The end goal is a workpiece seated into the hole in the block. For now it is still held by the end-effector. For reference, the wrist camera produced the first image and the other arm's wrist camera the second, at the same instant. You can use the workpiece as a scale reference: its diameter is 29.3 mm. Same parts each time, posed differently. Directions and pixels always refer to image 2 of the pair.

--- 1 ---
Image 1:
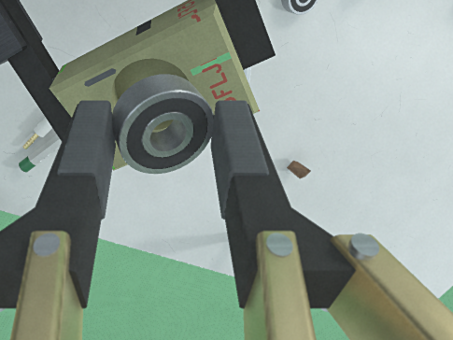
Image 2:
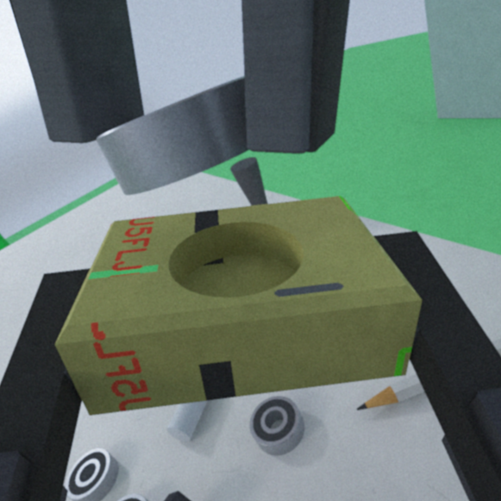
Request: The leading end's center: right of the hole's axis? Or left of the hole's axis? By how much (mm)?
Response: Left, 5 mm
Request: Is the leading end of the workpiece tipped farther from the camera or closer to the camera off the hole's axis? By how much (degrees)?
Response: Closer, 11°
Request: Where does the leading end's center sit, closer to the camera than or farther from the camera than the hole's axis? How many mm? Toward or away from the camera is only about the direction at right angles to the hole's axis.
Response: Closer, 3 mm
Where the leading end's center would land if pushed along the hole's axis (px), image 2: (214, 265)
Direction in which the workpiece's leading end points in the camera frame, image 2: [0.36, 0.87, 0.35]

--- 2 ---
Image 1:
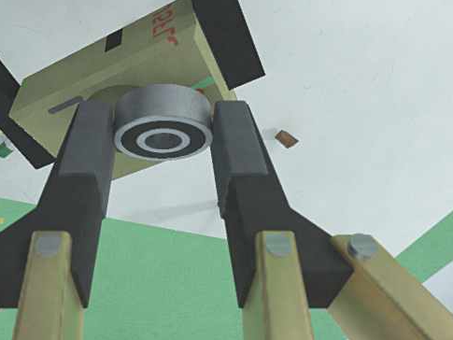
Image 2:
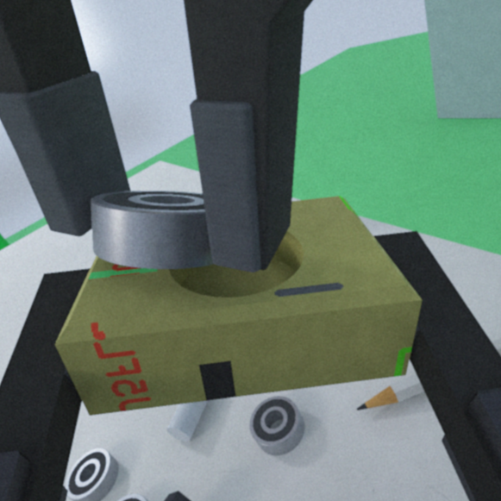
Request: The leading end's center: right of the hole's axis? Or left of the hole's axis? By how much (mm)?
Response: Left, 14 mm
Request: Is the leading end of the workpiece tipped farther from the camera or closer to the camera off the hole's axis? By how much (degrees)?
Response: Closer, 15°
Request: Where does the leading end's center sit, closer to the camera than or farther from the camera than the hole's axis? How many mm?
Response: 0 mm
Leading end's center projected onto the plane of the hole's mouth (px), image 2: (171, 265)
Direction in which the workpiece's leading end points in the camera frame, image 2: [-0.06, 0.96, 0.26]

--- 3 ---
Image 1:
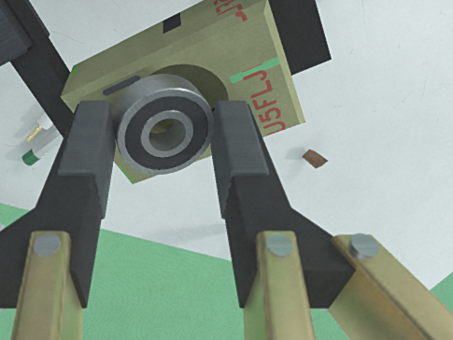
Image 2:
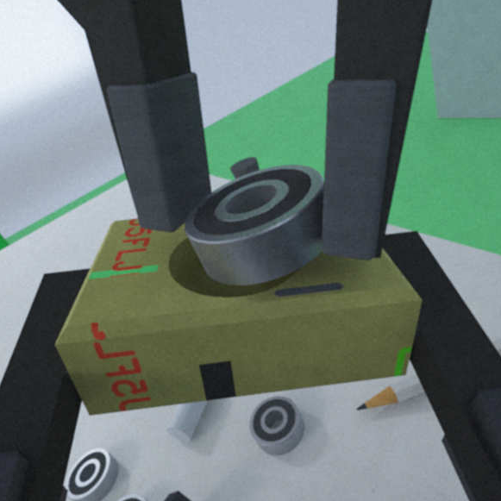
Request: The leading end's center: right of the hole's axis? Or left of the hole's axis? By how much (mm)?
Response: Right, 7 mm
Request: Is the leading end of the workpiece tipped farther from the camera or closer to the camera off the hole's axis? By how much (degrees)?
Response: Closer, 1°
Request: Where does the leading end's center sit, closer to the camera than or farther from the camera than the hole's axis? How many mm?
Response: Closer, 2 mm
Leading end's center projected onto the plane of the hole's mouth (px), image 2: (267, 255)
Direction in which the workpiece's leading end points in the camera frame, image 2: [0.35, 0.80, 0.49]

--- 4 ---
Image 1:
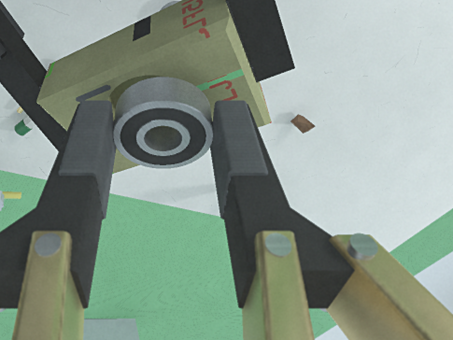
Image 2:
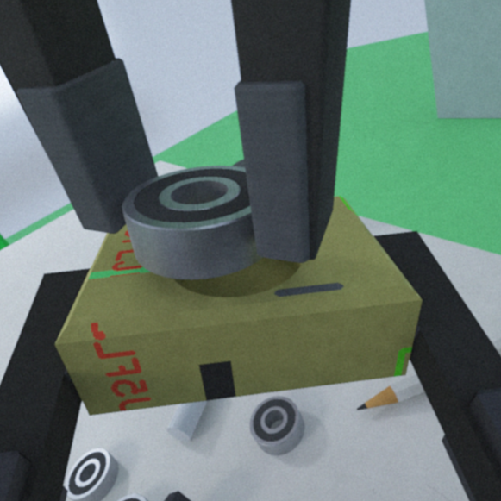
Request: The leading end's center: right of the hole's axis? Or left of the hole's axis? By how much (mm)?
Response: Left, 6 mm
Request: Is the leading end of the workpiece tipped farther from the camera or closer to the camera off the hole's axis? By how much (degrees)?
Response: 0°
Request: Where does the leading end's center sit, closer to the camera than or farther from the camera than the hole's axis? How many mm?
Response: Closer, 3 mm
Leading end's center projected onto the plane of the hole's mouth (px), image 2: (210, 264)
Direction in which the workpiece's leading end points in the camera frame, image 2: [0.08, 0.85, 0.52]

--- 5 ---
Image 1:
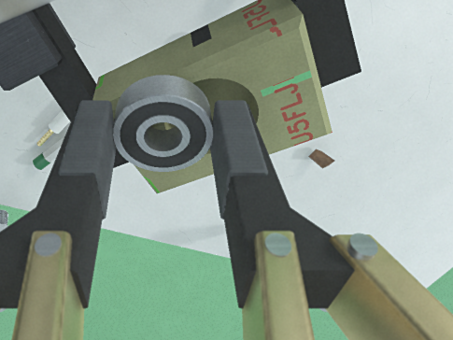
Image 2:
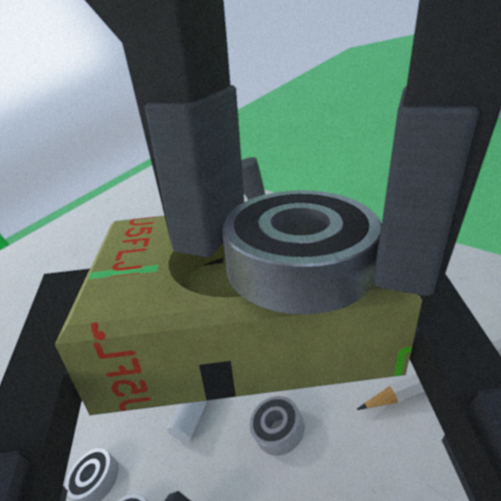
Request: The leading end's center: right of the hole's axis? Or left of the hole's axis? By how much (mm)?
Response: Right, 13 mm
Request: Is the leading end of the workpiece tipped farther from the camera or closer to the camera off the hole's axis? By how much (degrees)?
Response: 0°
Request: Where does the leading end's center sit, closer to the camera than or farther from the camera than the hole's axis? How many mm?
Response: Closer, 8 mm
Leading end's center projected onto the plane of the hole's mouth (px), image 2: (299, 271)
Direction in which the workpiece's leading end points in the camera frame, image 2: [0.06, 0.85, 0.52]
